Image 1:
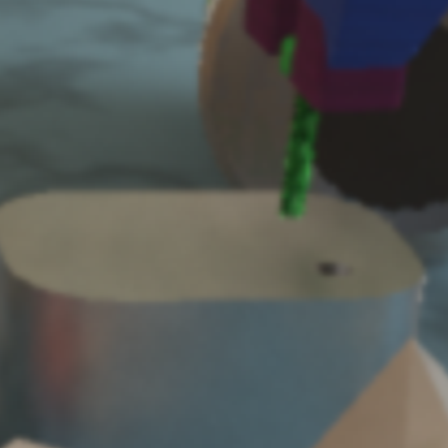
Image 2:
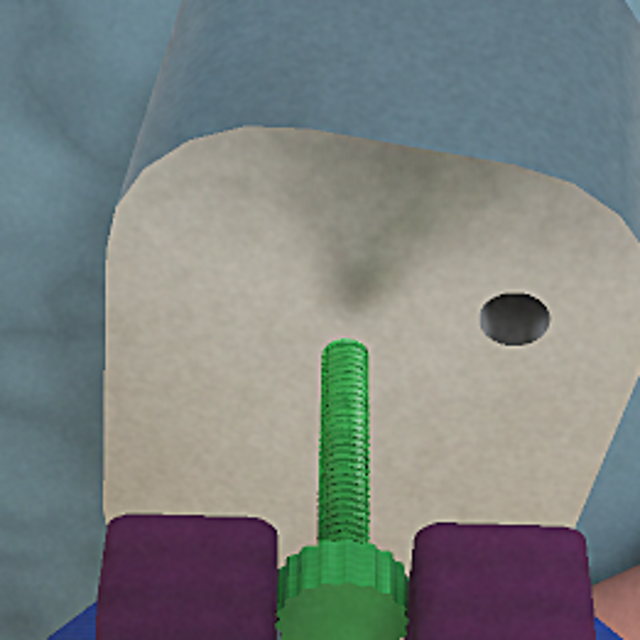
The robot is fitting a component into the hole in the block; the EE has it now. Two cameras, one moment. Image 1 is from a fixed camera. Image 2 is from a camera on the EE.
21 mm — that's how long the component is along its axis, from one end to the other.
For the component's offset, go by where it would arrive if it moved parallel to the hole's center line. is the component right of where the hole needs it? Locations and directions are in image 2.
no
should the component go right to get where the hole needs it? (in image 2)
yes
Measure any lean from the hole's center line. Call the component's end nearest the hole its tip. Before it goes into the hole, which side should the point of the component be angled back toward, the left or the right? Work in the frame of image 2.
It should be angled back toward the right.
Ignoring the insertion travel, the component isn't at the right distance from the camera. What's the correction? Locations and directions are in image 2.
Bring it closer to the camera.
